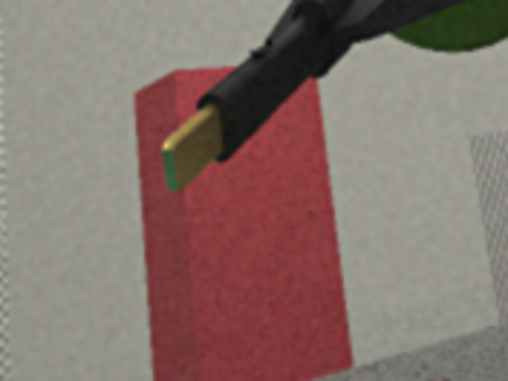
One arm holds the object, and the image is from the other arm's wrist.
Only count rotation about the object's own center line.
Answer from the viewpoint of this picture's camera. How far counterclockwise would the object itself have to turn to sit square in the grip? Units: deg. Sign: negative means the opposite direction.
17
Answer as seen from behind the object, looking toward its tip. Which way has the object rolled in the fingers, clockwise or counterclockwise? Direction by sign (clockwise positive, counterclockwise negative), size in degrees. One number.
-17
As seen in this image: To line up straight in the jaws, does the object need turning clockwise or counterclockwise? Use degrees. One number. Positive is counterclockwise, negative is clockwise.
17
